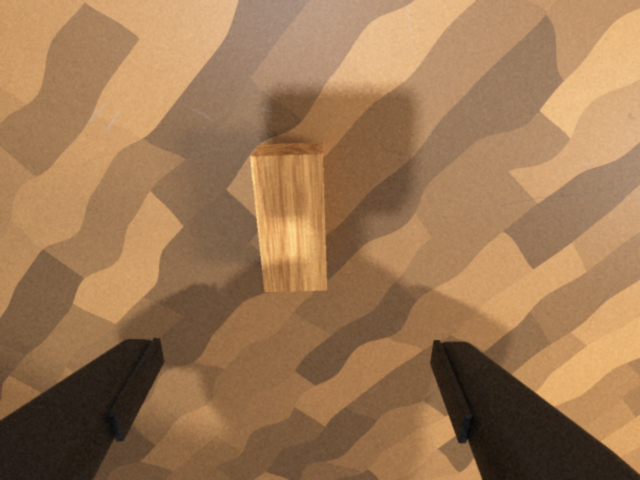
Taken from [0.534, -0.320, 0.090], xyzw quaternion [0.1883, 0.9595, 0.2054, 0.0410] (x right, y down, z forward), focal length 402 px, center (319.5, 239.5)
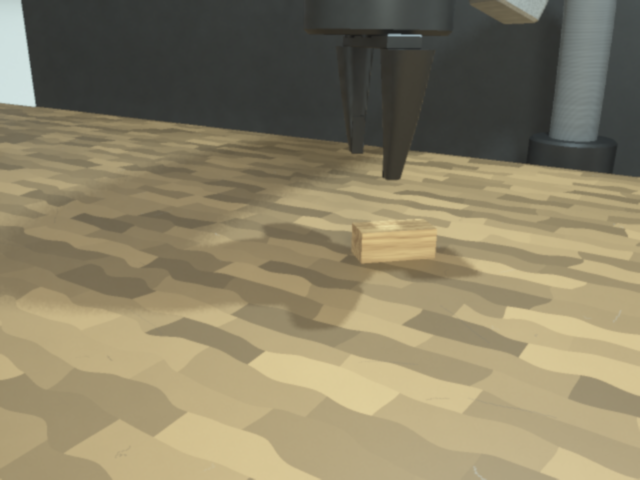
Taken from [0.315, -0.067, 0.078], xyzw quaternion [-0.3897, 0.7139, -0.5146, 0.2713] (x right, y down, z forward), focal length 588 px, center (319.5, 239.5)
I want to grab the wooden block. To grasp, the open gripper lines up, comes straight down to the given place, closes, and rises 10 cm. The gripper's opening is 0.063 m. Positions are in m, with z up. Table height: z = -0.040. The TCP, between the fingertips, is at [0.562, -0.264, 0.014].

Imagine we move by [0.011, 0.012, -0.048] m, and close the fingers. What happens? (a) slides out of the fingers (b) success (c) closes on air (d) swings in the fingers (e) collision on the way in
c

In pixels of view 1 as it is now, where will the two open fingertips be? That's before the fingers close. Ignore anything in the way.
[202, 294] and [377, 295]
